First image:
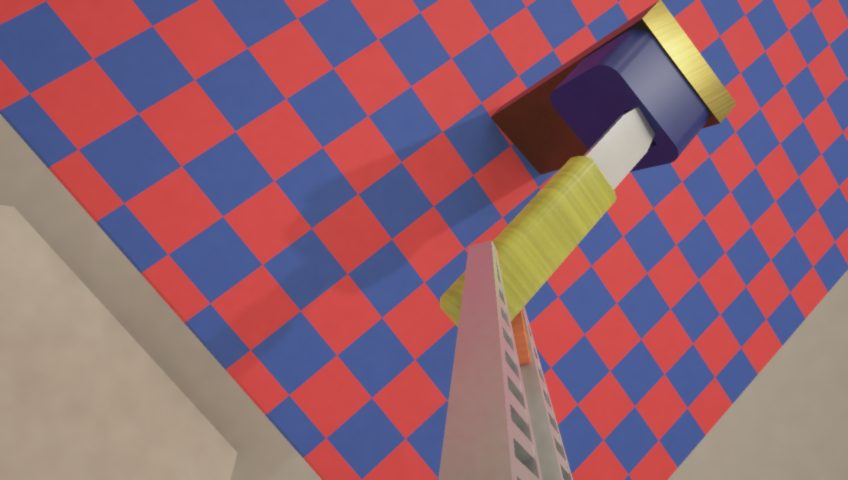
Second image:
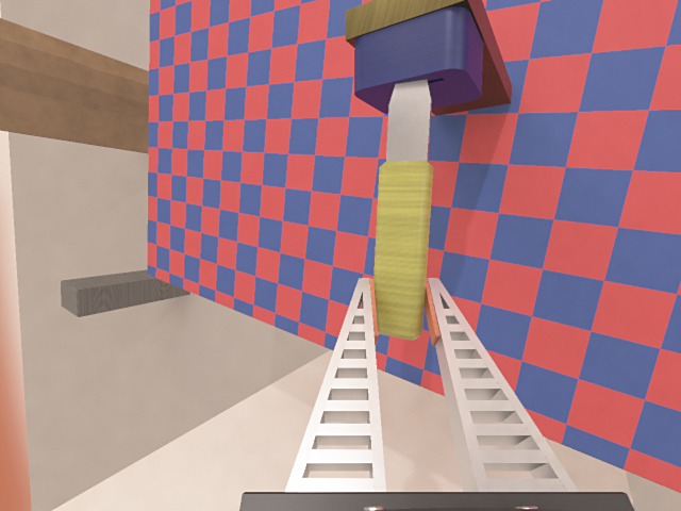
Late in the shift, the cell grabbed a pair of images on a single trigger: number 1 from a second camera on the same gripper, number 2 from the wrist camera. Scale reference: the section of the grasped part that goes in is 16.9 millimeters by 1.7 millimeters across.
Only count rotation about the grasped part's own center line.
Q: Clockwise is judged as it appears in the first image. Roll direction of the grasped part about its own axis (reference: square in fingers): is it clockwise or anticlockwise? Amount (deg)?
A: anticlockwise, 27°
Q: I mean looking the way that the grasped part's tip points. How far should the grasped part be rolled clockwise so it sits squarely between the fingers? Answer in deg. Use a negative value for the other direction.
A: 27
